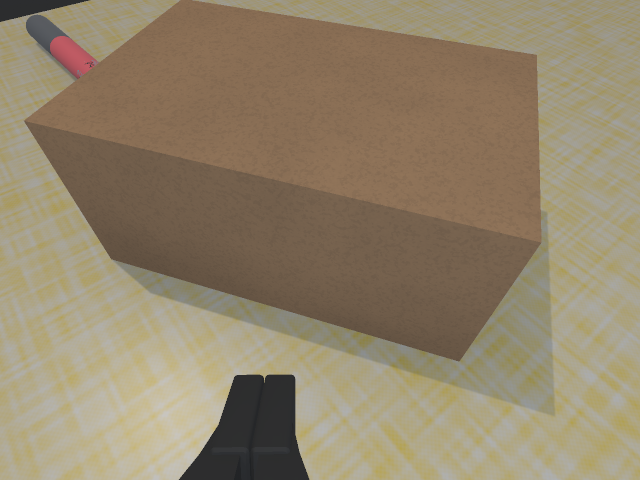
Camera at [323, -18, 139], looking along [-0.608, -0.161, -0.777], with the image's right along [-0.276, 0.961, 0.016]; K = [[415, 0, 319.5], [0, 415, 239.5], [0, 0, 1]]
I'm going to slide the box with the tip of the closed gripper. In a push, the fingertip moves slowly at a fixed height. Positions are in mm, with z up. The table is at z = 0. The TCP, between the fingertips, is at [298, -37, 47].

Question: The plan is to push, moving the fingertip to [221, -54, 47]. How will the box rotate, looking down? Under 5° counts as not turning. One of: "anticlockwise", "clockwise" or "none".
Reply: none

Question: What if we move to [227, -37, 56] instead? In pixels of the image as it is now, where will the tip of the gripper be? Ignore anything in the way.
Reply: [346, 163]
